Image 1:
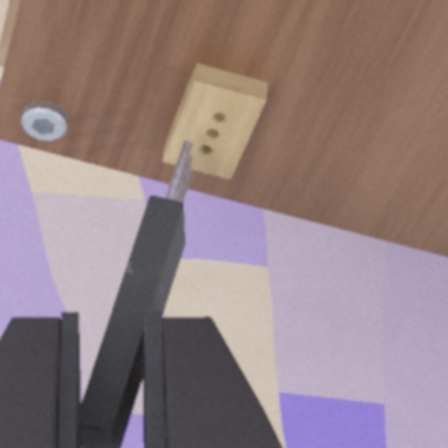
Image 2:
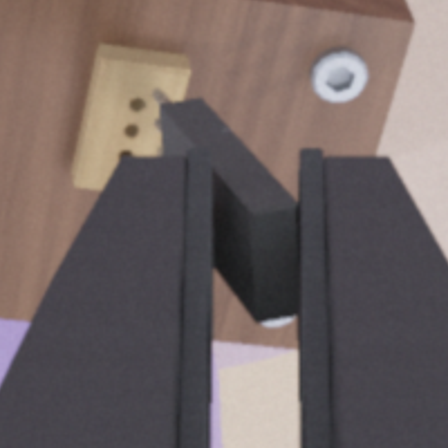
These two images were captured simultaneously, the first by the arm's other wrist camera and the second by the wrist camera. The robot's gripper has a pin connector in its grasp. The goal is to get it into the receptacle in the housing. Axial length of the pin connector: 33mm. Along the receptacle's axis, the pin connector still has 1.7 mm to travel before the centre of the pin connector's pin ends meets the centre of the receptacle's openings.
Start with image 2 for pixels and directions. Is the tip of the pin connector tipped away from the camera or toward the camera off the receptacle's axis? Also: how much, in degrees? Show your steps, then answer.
Tip at (159, 122)
30 mm back along its center line: (266, 250)
If it were straight, that would be at (203, 337)
The difference has a component of 64.0 px toward the camera
At about 11.36 px/mm, that's 64.0 / 11.36 = 5.6 mm
Its rear end leans asin(5.6 / 30) = 11° that way, so its tip points away from the camera
Answer: Away, 11°

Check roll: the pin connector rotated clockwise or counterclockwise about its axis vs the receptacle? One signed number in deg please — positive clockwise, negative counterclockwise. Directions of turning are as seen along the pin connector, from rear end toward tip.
-14

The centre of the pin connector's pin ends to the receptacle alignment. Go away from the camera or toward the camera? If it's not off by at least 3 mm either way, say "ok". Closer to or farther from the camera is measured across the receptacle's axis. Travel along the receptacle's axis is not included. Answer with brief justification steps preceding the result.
Image 2: tip at (159, 122), receptacle at (132, 131)
Image 1: tip at (188, 156), receptacle at (212, 134)
Let g be the gap along the axis, d the offset away from image 2's camera, and s the offset to the right in image 2
s ≈ 2.4 mm
In image 2 it looks -0.3 mm out along the axis: 0.52 g + 0.85 d - 0.01 s = -0.3
In image 1 it looks 2.5 mm out along the axis: 0.73 g - 0.67 d + 0.13 s = 2.5
Solving: g = 1.7 mm, d = -1.4 mm
Answer: ok

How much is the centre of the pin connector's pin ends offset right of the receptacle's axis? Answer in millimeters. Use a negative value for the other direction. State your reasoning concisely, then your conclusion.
Tip at (159, 122), receptacle at (132, 131)
Gap along the axis ≈ 1.7 mm
Pushed straight in, it lands at (157, 112)
Its miss has a component of 28.9 px right
Scale that way ≈ 11.99 px/mm
Offset = 28.9 / 11.99 = 2.4 mm
Answer: 2.4

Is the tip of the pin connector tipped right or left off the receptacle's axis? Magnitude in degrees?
Left, 11°
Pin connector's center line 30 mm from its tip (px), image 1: (103, 418)
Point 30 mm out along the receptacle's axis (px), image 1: (177, 373)
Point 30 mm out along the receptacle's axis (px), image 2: (171, 344)
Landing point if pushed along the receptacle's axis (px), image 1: (190, 143)

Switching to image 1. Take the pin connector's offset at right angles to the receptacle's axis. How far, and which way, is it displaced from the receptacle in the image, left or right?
2.1 mm left
